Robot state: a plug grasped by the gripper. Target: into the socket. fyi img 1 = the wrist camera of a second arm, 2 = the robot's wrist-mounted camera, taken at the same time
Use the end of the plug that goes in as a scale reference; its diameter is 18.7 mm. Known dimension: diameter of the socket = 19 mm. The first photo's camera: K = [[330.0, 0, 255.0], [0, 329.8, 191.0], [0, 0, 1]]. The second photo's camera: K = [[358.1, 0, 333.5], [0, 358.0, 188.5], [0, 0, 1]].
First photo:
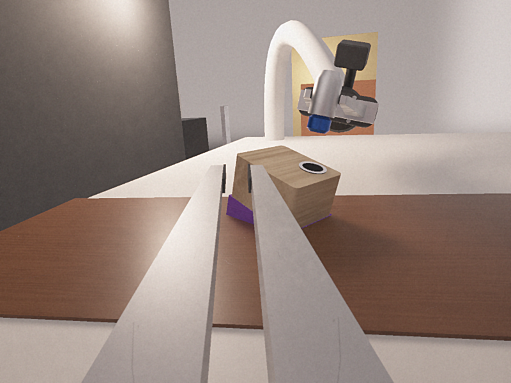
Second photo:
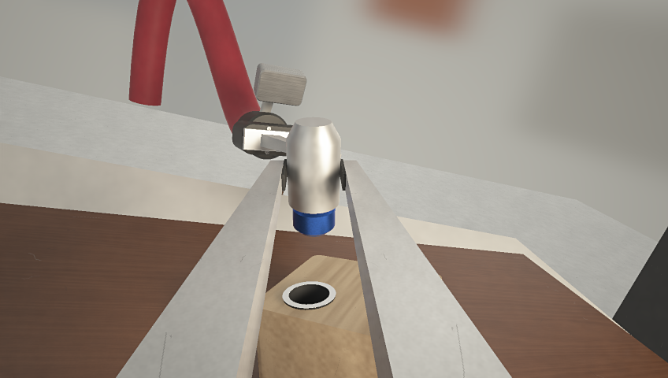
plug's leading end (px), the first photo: x=317, y=132
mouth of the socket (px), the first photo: x=312, y=167
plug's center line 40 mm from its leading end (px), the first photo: x=328, y=83
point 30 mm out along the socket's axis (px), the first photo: x=320, y=134
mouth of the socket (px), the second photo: x=309, y=293
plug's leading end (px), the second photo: x=314, y=228
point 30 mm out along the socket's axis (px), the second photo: x=306, y=232
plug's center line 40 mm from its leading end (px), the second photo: x=313, y=143
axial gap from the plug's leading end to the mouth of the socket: 31.2 mm
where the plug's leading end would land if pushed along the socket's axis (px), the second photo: x=316, y=292
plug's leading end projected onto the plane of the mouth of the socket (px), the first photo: x=308, y=166

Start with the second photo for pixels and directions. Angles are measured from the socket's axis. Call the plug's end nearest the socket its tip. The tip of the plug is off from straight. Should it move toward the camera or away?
toward

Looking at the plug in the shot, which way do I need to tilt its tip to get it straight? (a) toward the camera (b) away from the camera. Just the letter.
a

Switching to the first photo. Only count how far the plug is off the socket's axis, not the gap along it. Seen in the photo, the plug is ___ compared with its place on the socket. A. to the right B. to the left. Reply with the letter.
B

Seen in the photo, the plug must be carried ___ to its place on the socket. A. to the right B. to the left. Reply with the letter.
A
